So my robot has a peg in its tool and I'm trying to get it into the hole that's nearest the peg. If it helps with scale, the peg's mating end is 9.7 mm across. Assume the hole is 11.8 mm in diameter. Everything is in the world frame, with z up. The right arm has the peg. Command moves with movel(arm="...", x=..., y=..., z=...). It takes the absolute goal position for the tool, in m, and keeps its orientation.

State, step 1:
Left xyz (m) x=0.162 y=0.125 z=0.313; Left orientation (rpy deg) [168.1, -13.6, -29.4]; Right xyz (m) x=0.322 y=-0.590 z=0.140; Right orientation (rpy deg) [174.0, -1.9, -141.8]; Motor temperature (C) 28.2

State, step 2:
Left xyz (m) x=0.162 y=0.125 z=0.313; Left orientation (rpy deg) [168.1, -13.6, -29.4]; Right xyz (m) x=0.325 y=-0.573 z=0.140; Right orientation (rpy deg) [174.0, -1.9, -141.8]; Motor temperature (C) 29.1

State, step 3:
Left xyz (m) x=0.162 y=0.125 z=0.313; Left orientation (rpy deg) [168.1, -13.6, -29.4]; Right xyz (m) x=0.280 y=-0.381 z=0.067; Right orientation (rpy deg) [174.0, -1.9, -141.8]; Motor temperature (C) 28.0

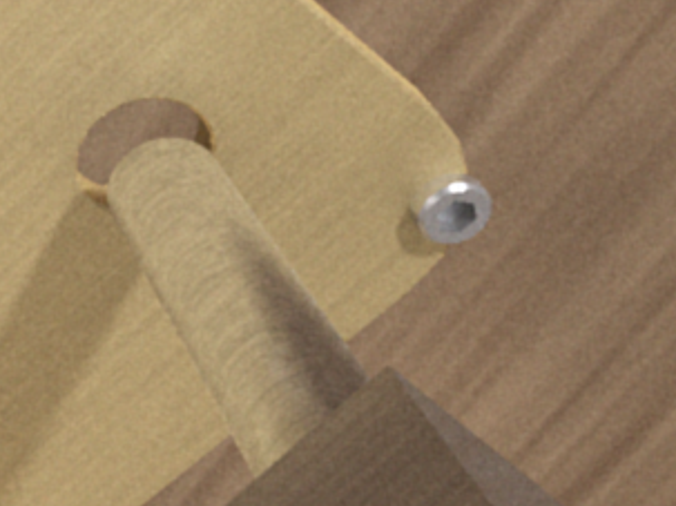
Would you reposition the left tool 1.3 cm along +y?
movel(arm="left", x=0.162, y=0.138, z=0.313)
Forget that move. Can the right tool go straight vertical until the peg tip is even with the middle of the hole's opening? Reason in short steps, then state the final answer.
Now at x=0.280 y=-0.381 z=0.067
Move by x=0.000 y=0.000 z=-0.005
x: 0.280 + 0.000 = 0.280
y: -0.381 + 0.000 = -0.381
z: 0.067 - 0.005 = 0.062
So: movel(arm="right", x=0.280, y=-0.381, z=0.062)
